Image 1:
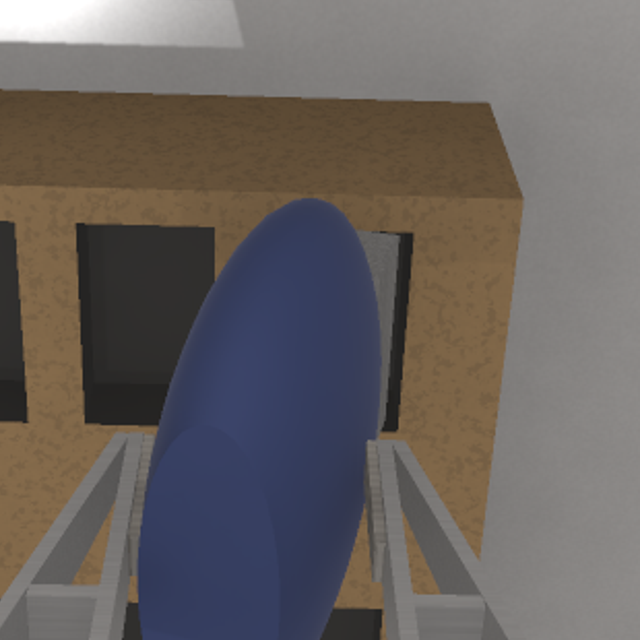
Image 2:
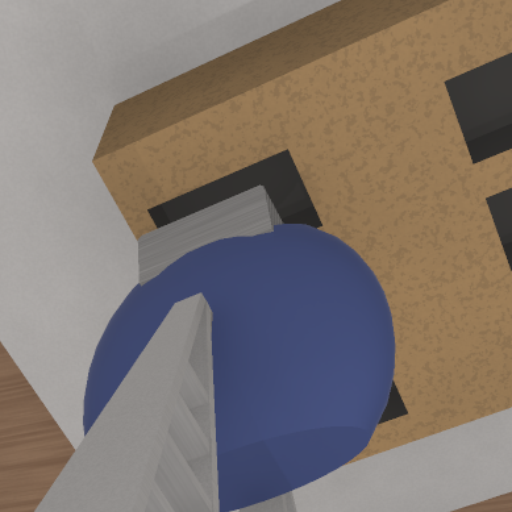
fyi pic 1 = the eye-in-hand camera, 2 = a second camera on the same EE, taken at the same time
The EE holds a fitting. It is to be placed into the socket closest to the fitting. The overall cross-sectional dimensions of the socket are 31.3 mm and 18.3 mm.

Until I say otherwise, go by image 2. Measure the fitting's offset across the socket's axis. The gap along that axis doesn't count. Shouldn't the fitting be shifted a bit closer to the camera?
Yes
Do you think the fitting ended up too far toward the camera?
No
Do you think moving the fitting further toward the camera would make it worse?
No
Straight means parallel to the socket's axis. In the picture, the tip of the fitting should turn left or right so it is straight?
right
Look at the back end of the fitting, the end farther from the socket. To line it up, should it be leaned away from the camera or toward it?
Toward it
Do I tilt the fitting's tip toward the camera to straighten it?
No.
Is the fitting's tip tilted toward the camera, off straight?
Yes.
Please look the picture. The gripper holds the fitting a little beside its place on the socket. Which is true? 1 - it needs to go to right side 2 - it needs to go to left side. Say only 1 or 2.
1
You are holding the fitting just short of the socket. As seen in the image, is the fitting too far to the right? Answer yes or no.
No
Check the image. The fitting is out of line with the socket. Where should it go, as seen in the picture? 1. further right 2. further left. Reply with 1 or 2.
1
